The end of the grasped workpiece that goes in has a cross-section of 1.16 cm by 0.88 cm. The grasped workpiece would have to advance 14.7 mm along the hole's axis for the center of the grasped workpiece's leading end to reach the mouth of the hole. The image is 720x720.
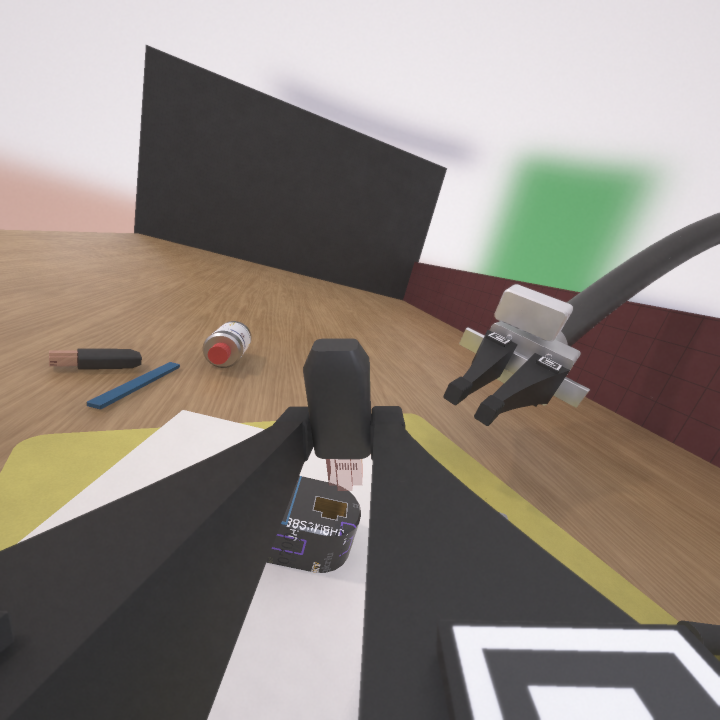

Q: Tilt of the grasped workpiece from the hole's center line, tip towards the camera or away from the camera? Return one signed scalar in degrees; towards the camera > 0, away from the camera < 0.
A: -15
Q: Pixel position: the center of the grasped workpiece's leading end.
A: (346, 478)
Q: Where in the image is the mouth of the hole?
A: (330, 506)
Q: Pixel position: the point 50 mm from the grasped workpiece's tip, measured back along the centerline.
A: (336, 354)
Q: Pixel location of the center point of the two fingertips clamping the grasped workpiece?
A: (344, 423)
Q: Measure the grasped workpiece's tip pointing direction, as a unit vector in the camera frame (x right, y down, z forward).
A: [0.03, 0.87, 0.48]
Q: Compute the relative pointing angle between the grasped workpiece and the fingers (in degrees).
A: 70°
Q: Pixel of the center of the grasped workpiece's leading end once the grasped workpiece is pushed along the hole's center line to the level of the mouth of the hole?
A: (336, 511)
